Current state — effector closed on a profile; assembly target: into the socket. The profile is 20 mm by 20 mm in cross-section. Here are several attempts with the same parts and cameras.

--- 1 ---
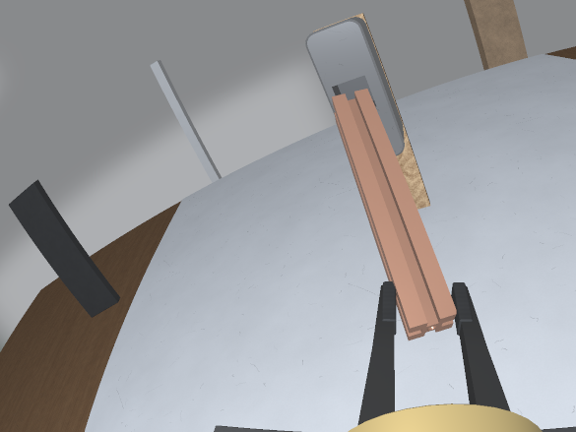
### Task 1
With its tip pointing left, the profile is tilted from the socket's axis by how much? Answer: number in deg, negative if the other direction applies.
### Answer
17

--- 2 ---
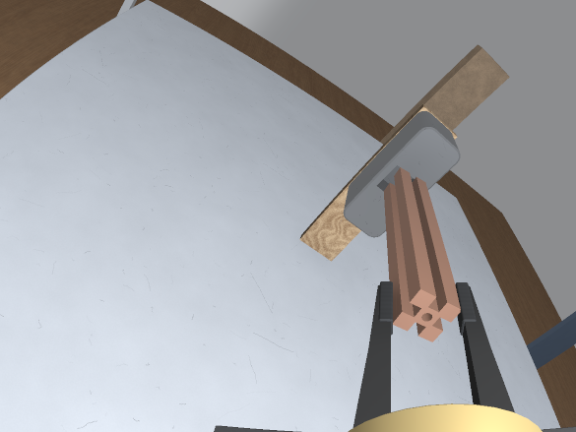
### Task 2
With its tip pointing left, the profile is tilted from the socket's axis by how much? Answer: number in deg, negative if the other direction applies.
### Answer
2

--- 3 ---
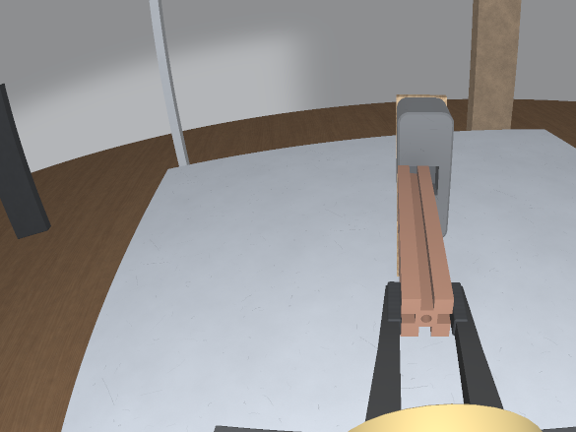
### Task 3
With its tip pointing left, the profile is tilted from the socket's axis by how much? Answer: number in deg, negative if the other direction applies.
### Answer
0
